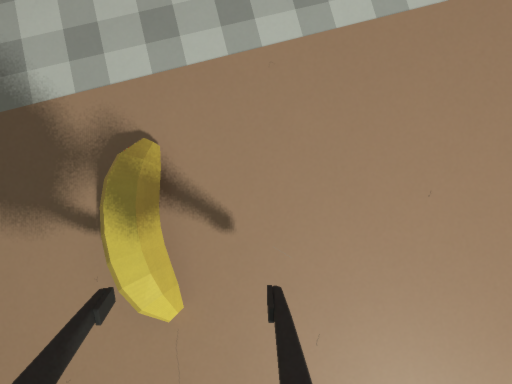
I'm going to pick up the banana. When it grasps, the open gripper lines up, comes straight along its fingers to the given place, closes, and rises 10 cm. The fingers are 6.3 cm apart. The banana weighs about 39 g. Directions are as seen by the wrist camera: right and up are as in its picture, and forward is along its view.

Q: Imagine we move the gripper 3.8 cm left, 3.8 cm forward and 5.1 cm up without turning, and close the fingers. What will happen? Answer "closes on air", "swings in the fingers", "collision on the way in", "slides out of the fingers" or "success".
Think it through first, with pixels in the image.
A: Open fingertips: [72, 175] and [192, 174]
Their height above the table: 0.8 cm
Way in: clear.
The fingers overlap it by 2.1 cm from their tips.
Width at the pads: 2.8 cm
Once gripped, the pads press on it head-on.
Weight: about 39 g
Center of mass: [137, 229]
The pads can hold that.
Answer: success

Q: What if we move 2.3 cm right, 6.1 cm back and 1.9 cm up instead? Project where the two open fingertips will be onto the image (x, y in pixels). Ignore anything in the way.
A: [110, 287] and [371, 284]

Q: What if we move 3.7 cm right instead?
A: [203, 293] and [354, 291]
